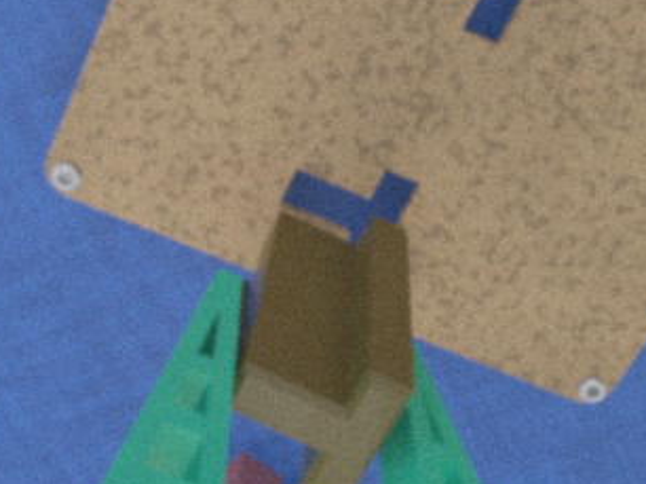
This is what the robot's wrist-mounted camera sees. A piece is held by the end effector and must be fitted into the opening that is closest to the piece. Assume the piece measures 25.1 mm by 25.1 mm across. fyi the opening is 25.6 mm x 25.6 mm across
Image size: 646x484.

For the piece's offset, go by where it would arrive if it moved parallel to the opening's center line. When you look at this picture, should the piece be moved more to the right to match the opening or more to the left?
right

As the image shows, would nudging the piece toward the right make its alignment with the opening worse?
No

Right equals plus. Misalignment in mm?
-3.3 mm

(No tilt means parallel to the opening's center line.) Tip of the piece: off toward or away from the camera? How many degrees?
Away, 2°

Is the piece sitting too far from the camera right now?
Yes

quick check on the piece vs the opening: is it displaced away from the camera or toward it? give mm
away from the camera, 5.2 mm

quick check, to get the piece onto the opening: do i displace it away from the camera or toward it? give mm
toward the camera, 5.2 mm

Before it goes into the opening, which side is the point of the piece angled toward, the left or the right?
It's angled toward the right.
